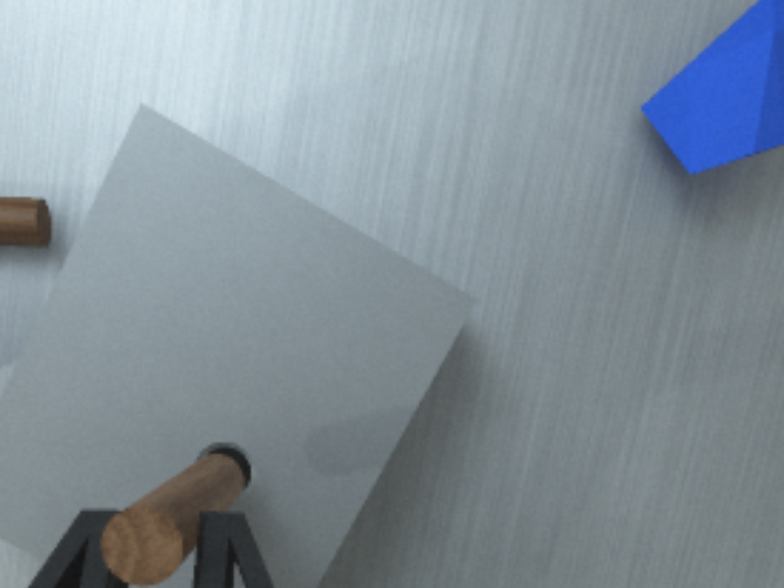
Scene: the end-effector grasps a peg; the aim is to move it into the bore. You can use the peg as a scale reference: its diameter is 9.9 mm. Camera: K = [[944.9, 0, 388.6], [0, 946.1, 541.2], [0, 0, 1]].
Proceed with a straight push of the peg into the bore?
Yes. It's lined up and straight, so guide it straight in.
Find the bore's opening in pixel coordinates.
[224, 473]
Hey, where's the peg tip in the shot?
[217, 480]
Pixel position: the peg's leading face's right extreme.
[243, 480]
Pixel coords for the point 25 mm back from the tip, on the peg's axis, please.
[193, 501]
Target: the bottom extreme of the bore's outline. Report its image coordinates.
[225, 498]
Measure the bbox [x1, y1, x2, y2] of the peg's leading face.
[190, 454, 243, 506]
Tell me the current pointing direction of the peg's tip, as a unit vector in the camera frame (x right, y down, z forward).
[-0.03, -0.20, 0.98]
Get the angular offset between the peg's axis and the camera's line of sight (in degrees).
12
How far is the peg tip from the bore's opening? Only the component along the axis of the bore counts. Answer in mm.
Can't tell exactly from nearly end-on: about 0 to 16 mm. A side view would help.
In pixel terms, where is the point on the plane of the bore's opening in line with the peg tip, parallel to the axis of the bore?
[225, 473]
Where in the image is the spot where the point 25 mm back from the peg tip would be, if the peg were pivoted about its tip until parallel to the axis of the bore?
[193, 501]
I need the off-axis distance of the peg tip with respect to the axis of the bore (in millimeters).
0.1
